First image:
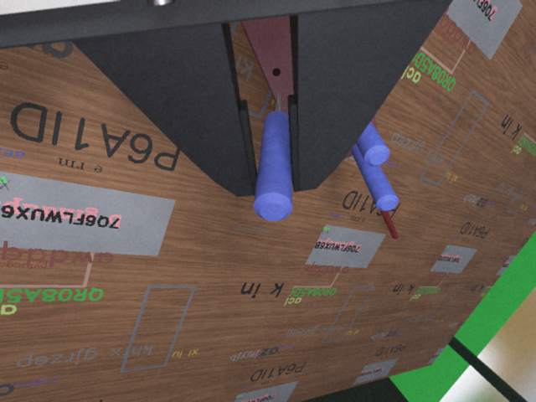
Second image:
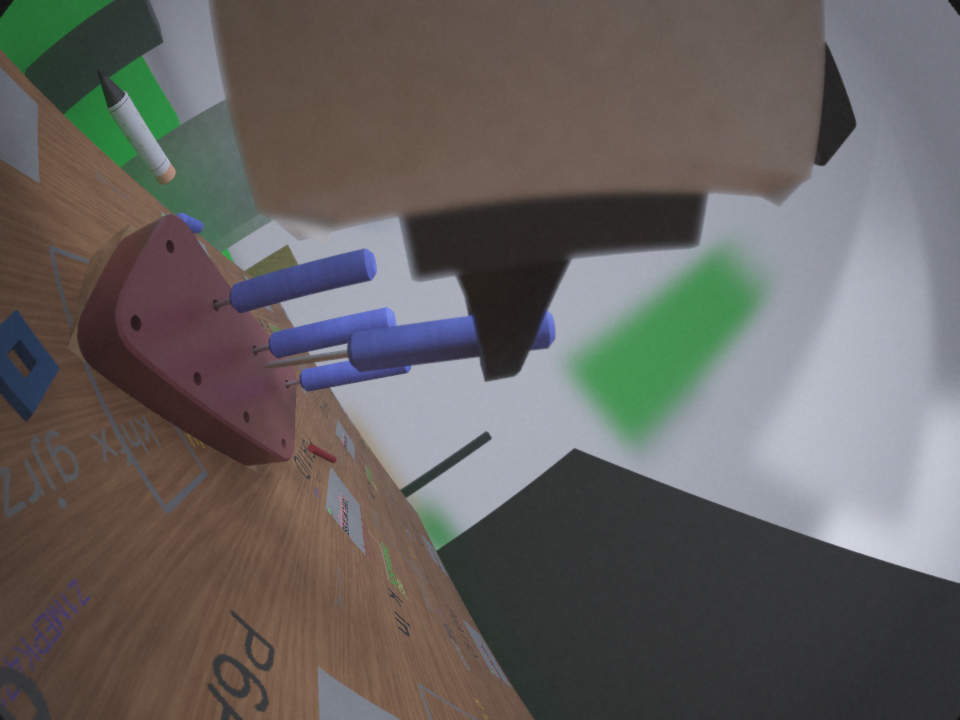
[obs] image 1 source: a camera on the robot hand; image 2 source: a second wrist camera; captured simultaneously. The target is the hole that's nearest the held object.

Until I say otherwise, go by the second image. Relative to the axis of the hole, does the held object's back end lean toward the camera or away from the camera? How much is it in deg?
4° toward

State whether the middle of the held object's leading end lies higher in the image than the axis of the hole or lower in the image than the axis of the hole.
Lower

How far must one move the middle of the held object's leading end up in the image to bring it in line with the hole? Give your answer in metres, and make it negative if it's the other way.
+0.0010

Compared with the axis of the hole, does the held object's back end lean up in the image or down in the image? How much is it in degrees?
3° down

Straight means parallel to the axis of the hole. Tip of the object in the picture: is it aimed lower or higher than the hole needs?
higher

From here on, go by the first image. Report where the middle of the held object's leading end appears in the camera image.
[279, 92]

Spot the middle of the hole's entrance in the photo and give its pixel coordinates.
[276, 72]

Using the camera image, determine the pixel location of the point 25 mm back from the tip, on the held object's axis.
[277, 115]

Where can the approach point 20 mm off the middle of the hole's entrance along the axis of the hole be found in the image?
[279, 85]

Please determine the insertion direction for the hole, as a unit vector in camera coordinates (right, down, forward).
[-0.04, -0.67, 0.75]

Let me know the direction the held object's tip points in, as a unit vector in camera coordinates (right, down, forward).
[0.05, -0.67, 0.74]

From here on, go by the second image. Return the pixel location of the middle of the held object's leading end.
[262, 366]

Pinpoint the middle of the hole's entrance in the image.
[197, 378]

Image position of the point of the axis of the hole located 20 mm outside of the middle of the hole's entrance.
[243, 367]

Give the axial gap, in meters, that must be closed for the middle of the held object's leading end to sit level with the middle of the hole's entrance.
0.0272 m

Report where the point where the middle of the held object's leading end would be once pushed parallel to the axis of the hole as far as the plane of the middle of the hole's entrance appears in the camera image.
[198, 381]

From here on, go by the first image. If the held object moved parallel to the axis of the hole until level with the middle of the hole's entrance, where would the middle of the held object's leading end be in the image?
[275, 73]
